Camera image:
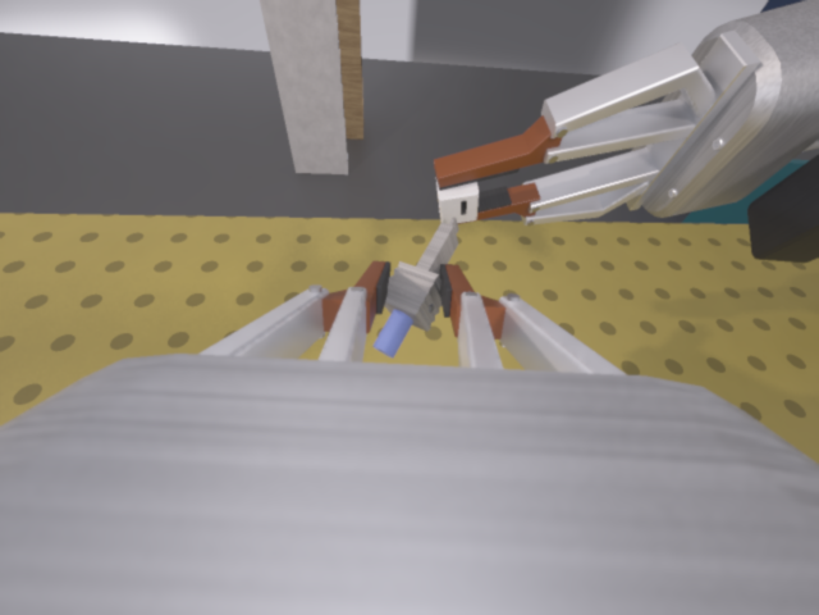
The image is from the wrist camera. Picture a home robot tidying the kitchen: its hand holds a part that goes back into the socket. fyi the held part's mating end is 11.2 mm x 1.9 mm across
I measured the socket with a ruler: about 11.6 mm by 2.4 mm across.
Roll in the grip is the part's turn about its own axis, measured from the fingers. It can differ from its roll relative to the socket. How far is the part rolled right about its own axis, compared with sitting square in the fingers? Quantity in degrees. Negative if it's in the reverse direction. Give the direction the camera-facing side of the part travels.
-19

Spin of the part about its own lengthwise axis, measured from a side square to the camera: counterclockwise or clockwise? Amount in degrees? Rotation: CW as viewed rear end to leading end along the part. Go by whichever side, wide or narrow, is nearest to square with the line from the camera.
27° counterclockwise

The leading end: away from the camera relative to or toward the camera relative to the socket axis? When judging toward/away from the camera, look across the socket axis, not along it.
away

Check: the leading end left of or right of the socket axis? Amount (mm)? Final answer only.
5 mm left

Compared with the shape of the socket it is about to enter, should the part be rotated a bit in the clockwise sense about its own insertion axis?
Yes

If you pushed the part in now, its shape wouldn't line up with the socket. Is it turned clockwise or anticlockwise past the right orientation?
It's turned anticlockwise past it.

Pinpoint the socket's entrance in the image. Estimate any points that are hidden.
(463, 208)

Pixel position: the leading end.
(456, 223)

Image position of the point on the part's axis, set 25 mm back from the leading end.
(435, 260)

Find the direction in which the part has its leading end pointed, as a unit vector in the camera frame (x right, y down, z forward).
[0.48, -0.84, 0.24]

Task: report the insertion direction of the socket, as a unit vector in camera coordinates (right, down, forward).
[-0.07, -0.94, 0.34]

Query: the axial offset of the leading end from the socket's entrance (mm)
7

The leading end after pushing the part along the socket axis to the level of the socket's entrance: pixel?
(454, 212)

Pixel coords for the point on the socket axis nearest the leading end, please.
(465, 219)
